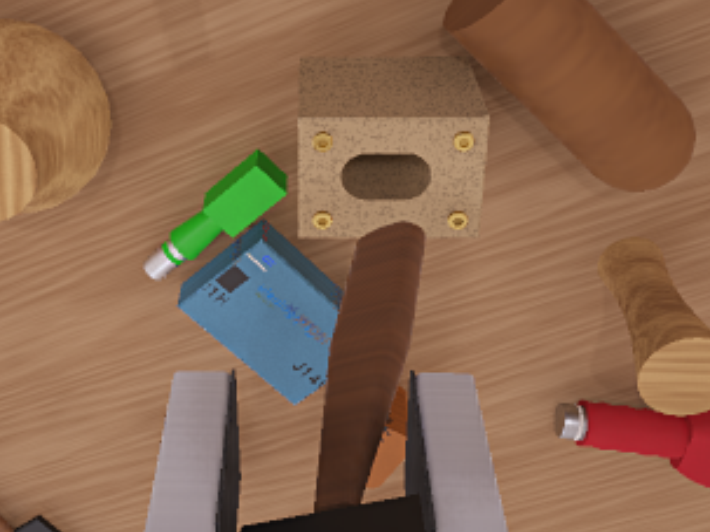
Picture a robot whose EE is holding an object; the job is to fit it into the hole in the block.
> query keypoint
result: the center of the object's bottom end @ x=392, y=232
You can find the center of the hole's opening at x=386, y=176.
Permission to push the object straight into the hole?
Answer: No. Tilt the object's tail end 10° to the right, pivoting on its leading end. Twist it 26° clockwise, as seen from its tail end. Then push it straight in.

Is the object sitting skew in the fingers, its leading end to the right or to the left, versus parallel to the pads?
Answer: right

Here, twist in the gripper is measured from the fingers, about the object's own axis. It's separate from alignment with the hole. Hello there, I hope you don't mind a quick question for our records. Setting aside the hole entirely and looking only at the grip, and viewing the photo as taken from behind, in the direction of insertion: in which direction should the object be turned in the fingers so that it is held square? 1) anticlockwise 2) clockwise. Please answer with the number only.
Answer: 2

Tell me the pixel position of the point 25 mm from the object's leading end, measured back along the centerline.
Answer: x=378, y=302

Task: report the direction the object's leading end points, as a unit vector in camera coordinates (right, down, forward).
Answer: [0.23, -0.48, 0.85]

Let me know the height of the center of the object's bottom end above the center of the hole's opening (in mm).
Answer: 21.1 mm

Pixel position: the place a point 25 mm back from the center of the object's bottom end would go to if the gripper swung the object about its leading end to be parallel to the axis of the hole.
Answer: x=402, y=302

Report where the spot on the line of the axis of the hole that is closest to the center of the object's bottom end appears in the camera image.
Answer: x=392, y=225

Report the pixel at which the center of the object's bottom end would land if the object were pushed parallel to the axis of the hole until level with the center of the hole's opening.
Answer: x=385, y=183

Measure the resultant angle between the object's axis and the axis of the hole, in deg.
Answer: 10°
